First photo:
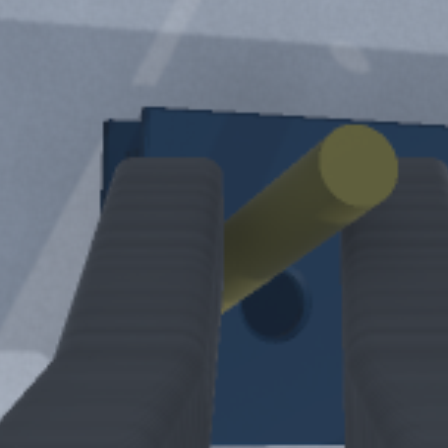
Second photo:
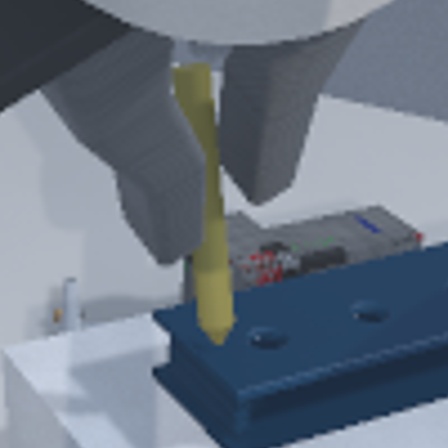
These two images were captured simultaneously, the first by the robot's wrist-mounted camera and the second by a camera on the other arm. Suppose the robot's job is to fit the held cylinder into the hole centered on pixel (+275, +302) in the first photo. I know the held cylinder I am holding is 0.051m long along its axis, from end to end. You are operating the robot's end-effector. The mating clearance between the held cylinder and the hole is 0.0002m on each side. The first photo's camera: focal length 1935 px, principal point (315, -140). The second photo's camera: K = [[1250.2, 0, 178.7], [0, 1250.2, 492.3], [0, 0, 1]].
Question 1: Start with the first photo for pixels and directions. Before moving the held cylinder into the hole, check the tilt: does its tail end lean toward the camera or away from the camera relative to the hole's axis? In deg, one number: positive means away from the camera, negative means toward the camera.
-2.3
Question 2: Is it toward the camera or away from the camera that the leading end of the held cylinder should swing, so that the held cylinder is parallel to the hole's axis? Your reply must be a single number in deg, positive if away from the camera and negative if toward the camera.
-2.3
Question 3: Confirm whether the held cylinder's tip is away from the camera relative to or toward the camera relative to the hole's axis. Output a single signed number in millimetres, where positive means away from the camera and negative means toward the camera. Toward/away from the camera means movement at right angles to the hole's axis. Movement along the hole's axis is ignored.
-11.1
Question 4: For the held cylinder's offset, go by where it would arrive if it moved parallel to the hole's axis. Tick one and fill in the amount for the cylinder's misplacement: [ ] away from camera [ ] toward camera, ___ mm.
Toward camera, 11.1 mm
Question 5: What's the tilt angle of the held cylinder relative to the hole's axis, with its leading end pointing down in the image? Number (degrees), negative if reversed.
11.0
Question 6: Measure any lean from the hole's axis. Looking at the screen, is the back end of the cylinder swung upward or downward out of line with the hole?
upward
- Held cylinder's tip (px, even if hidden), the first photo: (182, 300)
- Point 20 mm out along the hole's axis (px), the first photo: (352, 298)
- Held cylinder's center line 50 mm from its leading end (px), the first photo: (353, 169)
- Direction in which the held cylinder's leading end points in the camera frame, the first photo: [-0.34, 0.40, 0.85]
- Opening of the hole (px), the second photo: (266, 338)
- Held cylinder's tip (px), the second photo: (218, 342)
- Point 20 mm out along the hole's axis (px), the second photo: (274, 245)
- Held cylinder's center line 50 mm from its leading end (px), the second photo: (192, 75)
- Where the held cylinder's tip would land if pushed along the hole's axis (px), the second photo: (218, 351)
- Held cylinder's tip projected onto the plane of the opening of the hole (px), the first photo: (176, 301)
